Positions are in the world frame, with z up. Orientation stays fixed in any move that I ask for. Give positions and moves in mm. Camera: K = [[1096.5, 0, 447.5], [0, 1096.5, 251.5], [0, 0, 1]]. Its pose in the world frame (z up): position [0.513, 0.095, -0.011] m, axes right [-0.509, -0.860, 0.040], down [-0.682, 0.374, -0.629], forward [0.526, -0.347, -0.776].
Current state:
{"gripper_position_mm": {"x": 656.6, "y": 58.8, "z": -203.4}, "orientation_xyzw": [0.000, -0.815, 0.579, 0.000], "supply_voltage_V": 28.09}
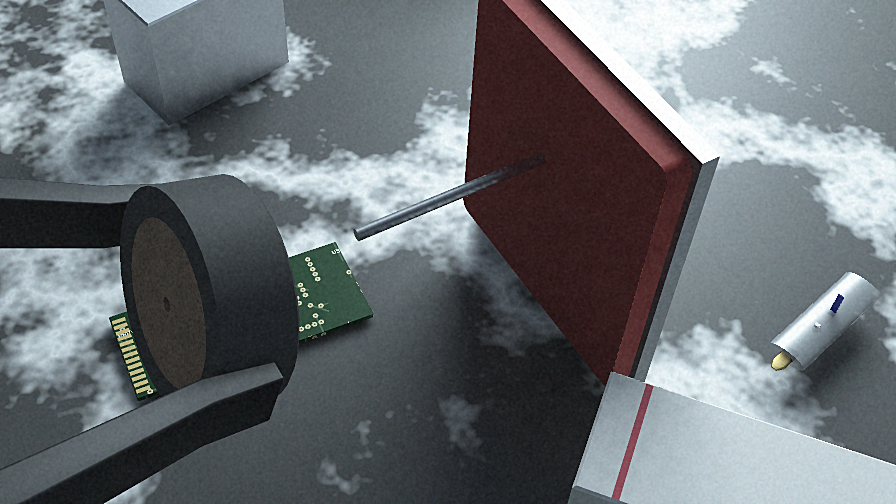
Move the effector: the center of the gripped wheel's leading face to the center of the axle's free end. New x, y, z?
{"x": 656.4, "y": 30.9, "z": -201.3}

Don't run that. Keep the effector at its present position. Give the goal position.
{"x": 656.6, "y": 58.8, "z": -203.4}
